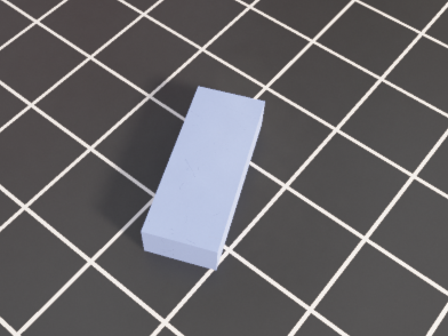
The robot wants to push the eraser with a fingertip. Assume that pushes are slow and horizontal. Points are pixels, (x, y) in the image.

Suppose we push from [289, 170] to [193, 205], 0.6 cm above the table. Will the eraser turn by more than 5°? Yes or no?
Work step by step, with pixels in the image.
In the image, it goes mostly left.
The center of mass is at [206, 173].
The push's line passes below the center of mass.
Pushing left, below the center of mass, turns it clockwise.
Answer: Yes
